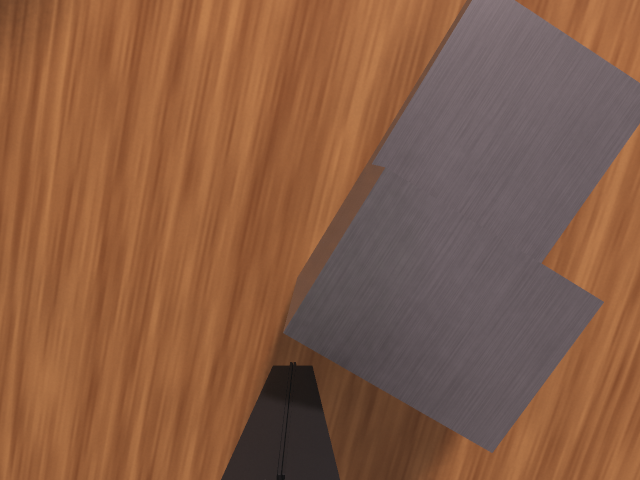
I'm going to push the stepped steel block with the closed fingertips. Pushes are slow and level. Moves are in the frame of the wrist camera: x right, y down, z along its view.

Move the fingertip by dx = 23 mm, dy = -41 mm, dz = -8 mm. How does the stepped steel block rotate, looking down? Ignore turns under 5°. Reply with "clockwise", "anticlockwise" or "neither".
clockwise
